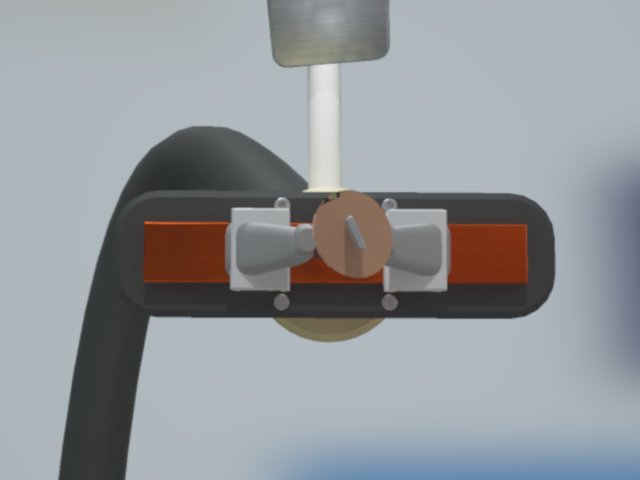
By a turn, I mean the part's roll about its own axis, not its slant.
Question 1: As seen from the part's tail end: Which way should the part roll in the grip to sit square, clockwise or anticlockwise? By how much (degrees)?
Anticlockwise, 25°

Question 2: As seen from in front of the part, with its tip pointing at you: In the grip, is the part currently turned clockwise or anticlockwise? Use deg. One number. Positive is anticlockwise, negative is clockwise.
+25

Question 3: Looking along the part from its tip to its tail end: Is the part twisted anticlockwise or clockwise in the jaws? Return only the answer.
Anticlockwise
